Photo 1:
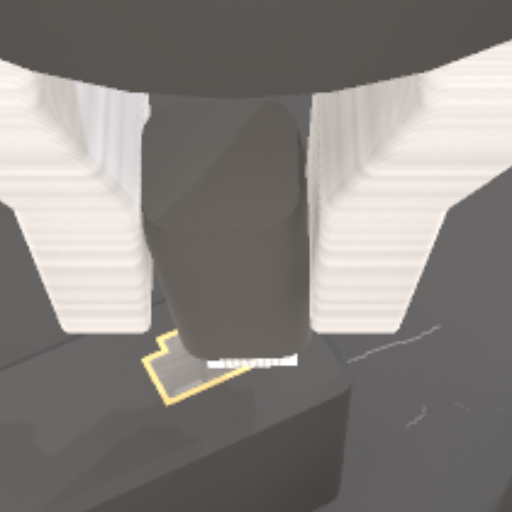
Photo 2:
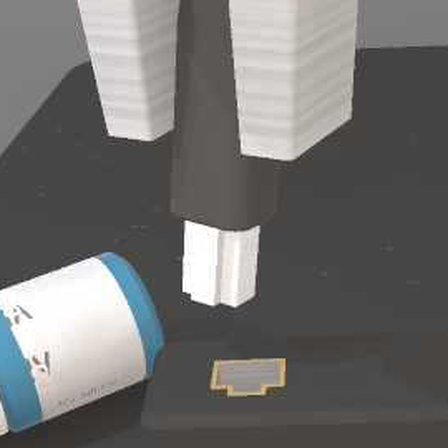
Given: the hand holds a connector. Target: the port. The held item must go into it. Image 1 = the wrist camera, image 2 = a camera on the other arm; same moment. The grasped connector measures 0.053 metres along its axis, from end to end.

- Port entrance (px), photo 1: (197, 363)
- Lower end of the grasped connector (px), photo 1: (253, 343)
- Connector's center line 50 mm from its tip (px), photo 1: (222, 177)
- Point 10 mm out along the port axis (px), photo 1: (194, 324)
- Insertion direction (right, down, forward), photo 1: [0.02, 0.52, 0.85]
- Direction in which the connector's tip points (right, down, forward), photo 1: [0.08, 0.30, 0.95]
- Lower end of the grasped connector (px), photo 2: (218, 294)
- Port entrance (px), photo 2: (248, 373)
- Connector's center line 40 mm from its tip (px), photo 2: (231, 68)
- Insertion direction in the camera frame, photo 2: [0.09, 0.76, 0.65]
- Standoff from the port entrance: 12.6 mm
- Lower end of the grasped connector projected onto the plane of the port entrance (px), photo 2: (226, 350)
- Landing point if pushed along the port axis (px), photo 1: (253, 391)

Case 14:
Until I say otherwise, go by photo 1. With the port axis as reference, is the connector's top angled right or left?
Left

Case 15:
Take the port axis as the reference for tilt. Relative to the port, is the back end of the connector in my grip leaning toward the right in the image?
No

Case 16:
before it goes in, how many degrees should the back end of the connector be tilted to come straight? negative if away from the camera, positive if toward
-13.6°

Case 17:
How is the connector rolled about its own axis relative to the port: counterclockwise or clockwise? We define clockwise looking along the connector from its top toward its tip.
Clockwise

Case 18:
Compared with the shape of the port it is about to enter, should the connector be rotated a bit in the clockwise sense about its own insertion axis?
No

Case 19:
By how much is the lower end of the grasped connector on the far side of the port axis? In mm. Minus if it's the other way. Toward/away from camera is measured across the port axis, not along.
-5.1

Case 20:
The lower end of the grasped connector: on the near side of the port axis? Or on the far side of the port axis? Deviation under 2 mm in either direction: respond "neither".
Near side

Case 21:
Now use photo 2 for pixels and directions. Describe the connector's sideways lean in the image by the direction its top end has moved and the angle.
Right, 10.5°

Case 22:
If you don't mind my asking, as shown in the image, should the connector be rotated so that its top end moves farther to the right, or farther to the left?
Its top end should move 10.5° farther to the left.

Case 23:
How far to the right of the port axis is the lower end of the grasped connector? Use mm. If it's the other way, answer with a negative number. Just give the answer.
-3.7
